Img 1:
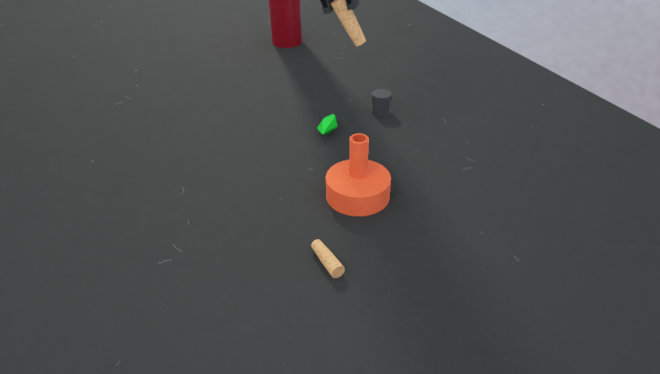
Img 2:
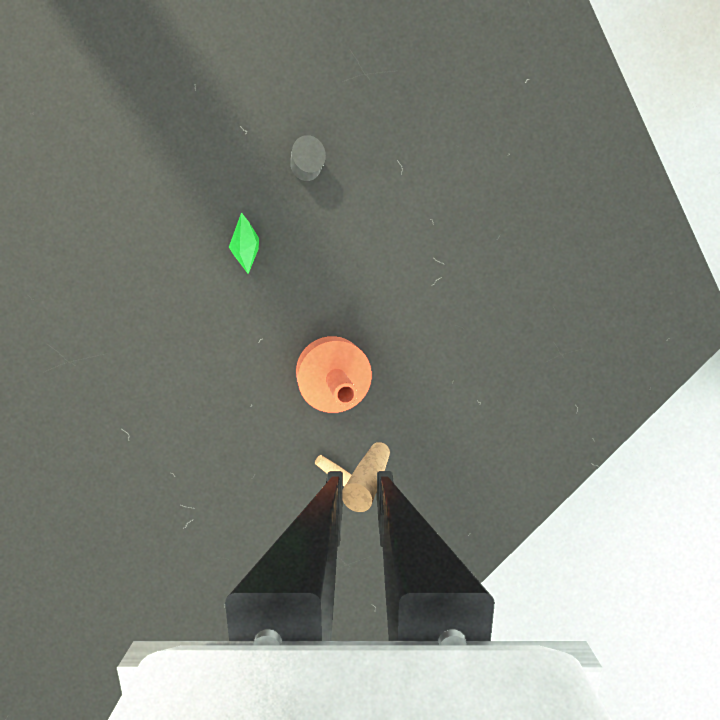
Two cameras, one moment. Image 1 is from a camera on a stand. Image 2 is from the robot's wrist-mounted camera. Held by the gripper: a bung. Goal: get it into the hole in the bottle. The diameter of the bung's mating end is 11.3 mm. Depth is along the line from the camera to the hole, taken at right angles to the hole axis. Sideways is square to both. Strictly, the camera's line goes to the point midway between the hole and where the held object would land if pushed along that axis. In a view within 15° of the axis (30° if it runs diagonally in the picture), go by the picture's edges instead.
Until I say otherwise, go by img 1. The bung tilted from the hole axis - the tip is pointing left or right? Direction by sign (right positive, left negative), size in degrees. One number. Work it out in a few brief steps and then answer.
Tip at [361, 43]
30 mm back along its center line: [342, 7]
If it were straight, that would be at [361, 4]
The difference has a component of 19.9 px left
At about 1.35 px/mm, that's 19.9 / 1.35 = 14.7 mm
Its tail end leans asin(14.7 / 30) = 29° that way, so its tip points right
Answer: 29
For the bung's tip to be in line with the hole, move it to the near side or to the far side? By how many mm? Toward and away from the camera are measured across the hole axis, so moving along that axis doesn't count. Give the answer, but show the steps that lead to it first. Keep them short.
Img 1: tip at [361, 43], hole at [359, 138]
Img 2: tip at [380, 451], hole at [345, 394]
Let g be the gap along the axis, d the offset away from img 1's camera, and s the offset to the right in img 1
s ≈ -0.3 mm
In img 1 it looks 72.5 mm out along the axis: 0.85 g + 0.53 d = 72.5
In img 2 it looks 30.9 mm out along the axis: 0.38 g - 0.9 d + 0.23 s = 30.9
Solving: g = 84.5 mm, d = 1.3 mm
Answer: 1.3 mm to the near side
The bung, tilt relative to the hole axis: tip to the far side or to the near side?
near side
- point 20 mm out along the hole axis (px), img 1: [359, 117]
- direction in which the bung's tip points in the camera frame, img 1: [0.50, 0.77, 0.40]
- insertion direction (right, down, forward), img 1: [0.02, 0.80, 0.60]
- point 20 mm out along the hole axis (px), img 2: [351, 404]
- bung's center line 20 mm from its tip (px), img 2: [368, 474]
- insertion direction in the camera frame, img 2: [-0.23, -0.23, 0.94]
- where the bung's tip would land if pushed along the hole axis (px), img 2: [345, 393]
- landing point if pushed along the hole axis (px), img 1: [358, 137]
